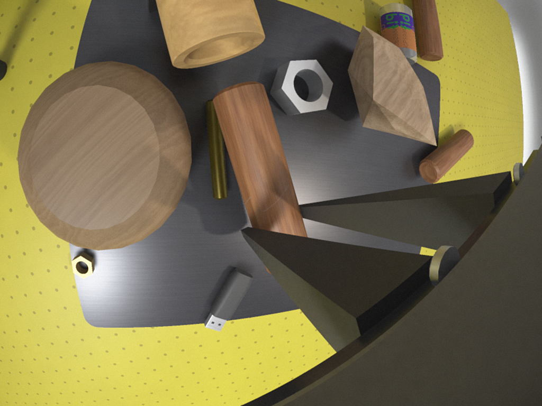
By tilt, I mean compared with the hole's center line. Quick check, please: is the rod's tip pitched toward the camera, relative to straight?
No
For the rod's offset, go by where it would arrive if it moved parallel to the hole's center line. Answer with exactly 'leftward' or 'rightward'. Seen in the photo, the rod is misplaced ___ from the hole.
rightward
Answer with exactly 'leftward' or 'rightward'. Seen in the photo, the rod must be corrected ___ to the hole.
leftward
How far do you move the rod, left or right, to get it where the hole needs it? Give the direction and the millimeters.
3.0 mm left
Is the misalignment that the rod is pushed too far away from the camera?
Yes
